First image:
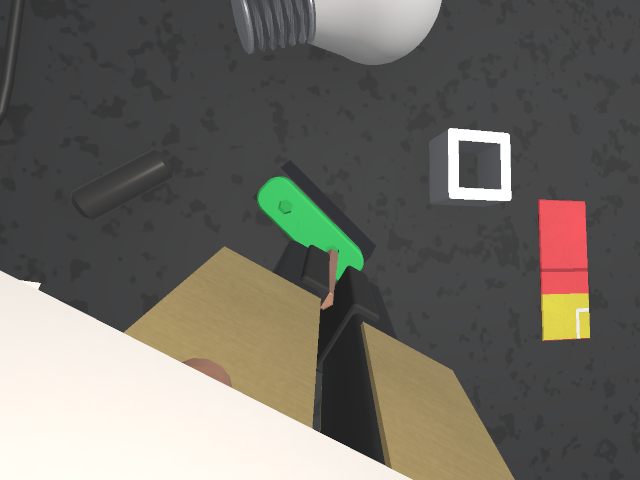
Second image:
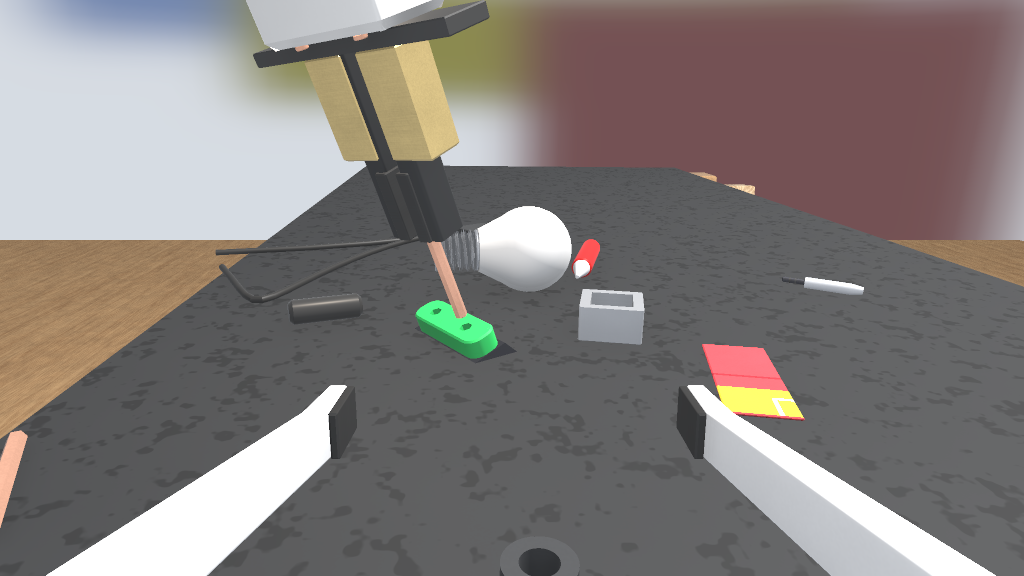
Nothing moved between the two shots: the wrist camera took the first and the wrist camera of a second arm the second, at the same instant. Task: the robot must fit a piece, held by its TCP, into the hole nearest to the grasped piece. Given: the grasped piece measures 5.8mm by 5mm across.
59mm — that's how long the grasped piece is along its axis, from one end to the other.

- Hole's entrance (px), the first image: (331, 252)
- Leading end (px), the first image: (331, 255)
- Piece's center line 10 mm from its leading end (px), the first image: (330, 260)
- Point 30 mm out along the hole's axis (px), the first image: (331, 271)
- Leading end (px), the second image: (461, 315)
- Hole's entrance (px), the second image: (465, 326)
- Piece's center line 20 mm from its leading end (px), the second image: (447, 278)
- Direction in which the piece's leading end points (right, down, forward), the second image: [0.29, 0.86, 0.43]
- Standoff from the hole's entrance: 6.2 mm
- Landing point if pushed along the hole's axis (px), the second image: (465, 326)
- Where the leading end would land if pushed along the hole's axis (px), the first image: (331, 252)
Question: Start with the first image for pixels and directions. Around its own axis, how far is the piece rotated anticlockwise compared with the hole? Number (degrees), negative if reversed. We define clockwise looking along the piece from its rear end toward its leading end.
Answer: 15.1
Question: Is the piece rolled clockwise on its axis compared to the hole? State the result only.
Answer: No
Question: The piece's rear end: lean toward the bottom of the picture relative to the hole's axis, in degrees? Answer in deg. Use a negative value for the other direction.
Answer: -2.4
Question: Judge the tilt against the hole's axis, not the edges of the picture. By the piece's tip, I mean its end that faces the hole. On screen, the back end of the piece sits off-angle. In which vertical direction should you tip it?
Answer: Down
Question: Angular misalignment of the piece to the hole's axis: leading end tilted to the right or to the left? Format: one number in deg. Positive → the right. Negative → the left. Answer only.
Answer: 1.8
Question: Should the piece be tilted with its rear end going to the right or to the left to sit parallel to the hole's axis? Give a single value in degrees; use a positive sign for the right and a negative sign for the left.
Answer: 1.8
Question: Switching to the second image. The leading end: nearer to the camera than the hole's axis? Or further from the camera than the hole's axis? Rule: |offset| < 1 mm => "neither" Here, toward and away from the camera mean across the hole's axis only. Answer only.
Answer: neither
